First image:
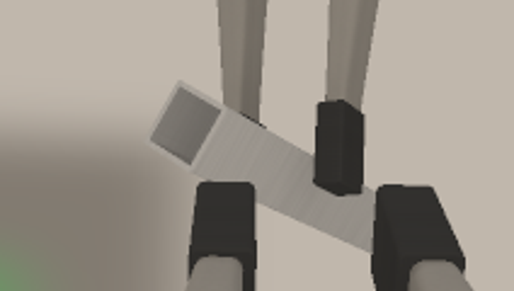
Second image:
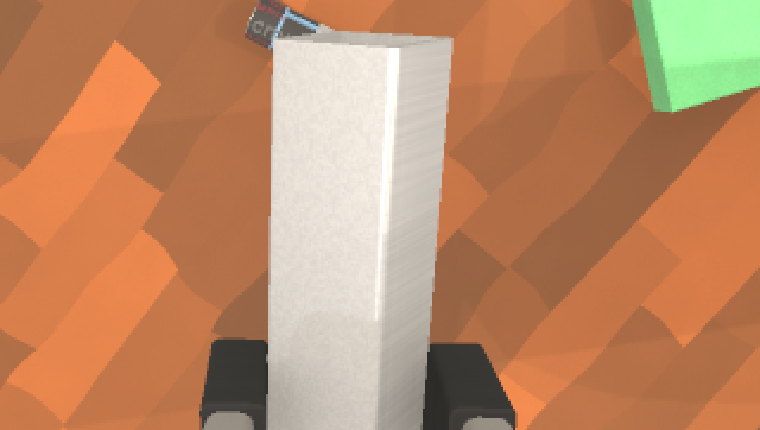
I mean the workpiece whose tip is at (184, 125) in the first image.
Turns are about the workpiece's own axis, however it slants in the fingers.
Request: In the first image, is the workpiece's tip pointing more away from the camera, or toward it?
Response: toward
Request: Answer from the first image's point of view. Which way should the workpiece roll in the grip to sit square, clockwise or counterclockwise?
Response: counterclockwise
